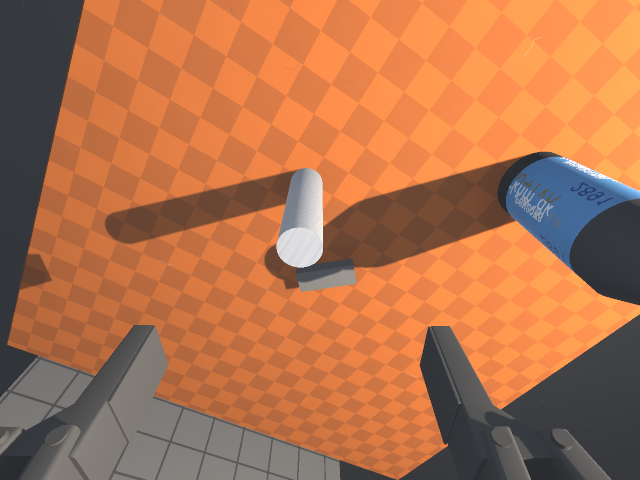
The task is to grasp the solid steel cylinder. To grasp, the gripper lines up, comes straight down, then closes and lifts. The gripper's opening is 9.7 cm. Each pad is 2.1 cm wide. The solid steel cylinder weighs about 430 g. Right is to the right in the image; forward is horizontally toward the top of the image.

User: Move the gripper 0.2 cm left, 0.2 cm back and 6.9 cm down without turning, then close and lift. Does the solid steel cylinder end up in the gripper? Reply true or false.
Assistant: false

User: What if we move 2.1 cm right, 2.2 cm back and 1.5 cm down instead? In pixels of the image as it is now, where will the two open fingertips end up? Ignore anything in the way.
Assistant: [235, 355] and [454, 356]

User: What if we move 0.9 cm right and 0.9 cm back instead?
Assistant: [191, 362] and [442, 363]

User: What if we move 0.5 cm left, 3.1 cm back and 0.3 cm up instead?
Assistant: [165, 404] and [402, 404]

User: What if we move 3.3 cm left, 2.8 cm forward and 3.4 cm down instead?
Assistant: [102, 234] and [334, 234]
